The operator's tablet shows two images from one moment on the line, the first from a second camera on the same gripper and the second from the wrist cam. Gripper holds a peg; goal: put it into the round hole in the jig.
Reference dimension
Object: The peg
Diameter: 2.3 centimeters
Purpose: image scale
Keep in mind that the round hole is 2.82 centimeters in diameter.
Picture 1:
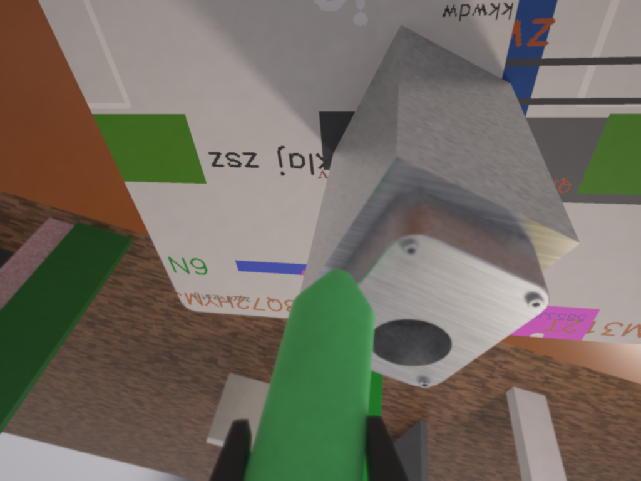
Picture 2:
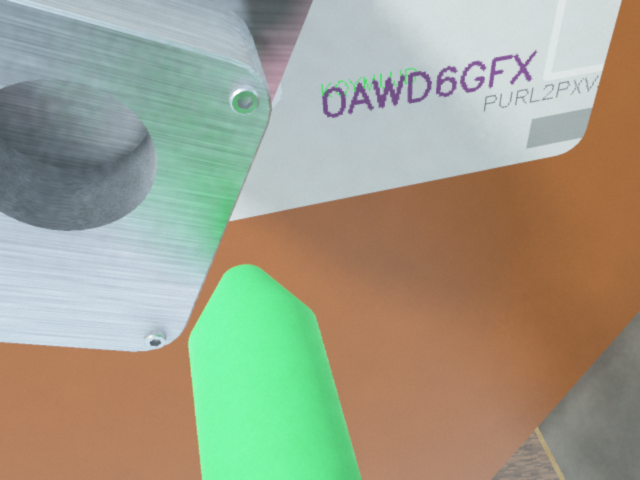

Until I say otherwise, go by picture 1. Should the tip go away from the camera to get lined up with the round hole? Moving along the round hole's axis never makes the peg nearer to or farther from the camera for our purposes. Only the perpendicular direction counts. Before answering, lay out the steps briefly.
Picture 1: tip at [338, 279], round hole at [409, 344]
Picture 2: tip at [243, 279], round hole at [62, 162]
Let g be the gap along the axis, d the offset away from picture 1's camera, and s the offset to the right in picture 1
s ≈ -23.6 mm
In picture 1 it looks -17.8 mm out along the axis: 0.83 g + 0.55 d + 0.05 s = -17.8
In picture 2 it looks 17.1 mm out along the axis: 0.59 g - 0.74 d + 0.32 s = 17.1
Solving: g = 1.3 mm, d = -32.2 mm
Answer: yes

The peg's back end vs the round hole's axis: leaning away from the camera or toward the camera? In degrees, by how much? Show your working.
Tip at [338, 279]
50 mm back along its center line: [309, 450]
If it were straight, that would be at [311, 454]
The difference has a component of 4.2 px toward the camera
At about 1.88 px/mm, that's 4.2 / 1.88 = 2.2 mm
Its back end leans asin(2.2 / 50) = 3° that way, so its tip points away from the camera
Answer: toward, 3 deg
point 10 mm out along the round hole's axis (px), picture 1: [409, 370]
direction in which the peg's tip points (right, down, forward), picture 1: [0.15, -0.65, 0.75]
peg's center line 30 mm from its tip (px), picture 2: [270, 419]
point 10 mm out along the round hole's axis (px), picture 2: [57, 203]
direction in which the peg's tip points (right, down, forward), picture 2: [-0.23, -0.70, 0.67]
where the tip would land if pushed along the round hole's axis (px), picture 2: [242, 274]
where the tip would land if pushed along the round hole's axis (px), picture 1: [339, 275]
